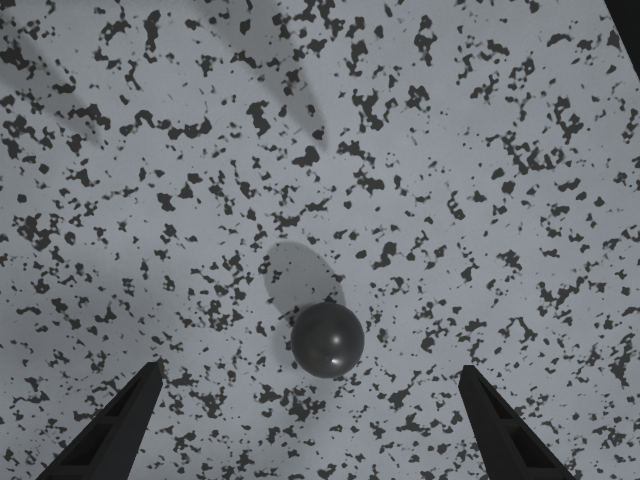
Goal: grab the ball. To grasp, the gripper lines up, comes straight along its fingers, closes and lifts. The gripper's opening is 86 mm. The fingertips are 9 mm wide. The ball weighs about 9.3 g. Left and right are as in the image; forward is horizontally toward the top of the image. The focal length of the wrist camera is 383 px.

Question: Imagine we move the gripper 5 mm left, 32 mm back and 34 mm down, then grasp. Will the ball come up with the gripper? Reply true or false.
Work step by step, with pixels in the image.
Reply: Open fingertips: [189, 397] and [408, 399]
Their height above the table: 30 mm
Way in: clear.
Between the pads: nothing. They close 6 mm short of it.
Answer: false
